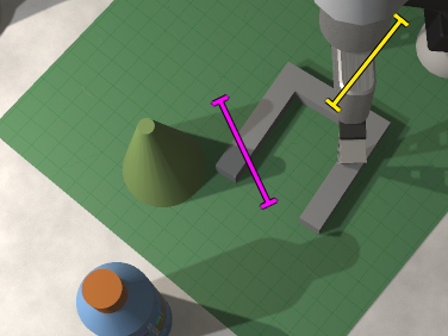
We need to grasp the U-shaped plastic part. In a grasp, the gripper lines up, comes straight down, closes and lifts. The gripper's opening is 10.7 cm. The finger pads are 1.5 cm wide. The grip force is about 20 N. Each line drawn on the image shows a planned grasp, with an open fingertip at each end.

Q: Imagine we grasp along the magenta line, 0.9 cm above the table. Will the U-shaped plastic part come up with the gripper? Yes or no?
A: Yes
